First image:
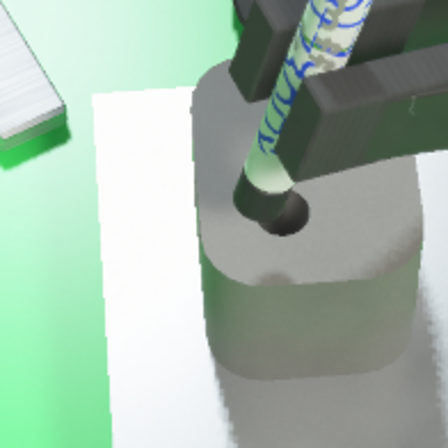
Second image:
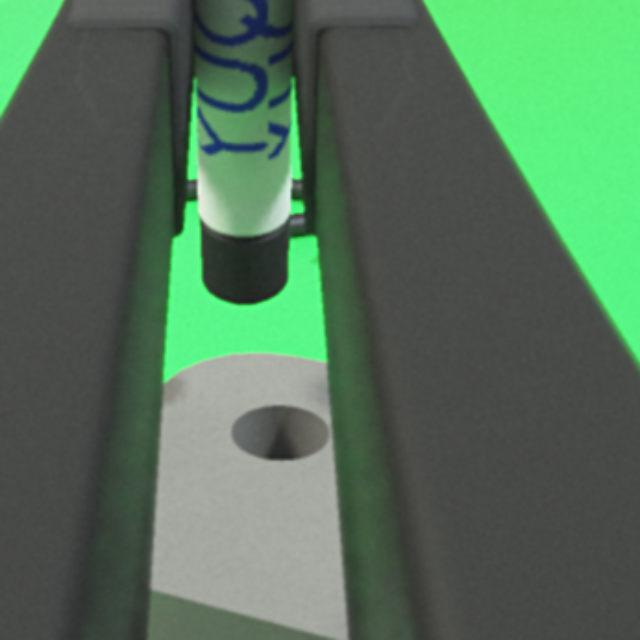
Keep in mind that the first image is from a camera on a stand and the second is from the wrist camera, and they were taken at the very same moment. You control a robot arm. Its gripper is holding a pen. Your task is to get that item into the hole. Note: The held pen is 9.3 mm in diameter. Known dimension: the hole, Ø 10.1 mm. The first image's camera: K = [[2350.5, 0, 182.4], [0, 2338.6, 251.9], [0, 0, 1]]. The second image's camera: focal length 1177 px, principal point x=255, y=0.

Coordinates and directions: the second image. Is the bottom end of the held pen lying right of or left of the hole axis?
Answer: left

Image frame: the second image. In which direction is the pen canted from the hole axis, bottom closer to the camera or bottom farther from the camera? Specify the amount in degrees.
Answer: farther, 15°

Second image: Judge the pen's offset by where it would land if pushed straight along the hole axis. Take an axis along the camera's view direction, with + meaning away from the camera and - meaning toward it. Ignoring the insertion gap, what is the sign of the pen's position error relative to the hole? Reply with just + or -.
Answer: +

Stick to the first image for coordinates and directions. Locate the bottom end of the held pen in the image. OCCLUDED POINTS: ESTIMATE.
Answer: x=256, y=204

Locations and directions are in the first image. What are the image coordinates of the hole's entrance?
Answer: x=282, y=212

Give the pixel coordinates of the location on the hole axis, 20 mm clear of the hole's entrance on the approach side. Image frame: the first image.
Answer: x=283, y=154

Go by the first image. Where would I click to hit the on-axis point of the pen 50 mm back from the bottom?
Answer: x=332, y=20

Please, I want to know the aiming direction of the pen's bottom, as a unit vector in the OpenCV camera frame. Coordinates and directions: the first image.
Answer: [-0.22, 0.58, 0.79]

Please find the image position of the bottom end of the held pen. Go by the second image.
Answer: x=245, y=282

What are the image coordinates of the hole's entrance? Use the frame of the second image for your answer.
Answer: x=280, y=432

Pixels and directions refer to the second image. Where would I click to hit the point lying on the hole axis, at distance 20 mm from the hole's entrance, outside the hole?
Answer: x=281, y=248

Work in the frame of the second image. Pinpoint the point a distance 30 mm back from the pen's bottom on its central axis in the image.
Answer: x=243, y=33

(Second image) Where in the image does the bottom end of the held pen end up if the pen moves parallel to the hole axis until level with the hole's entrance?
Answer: x=245, y=395

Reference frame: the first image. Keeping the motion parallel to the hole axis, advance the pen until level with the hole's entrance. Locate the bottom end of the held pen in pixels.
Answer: x=257, y=241
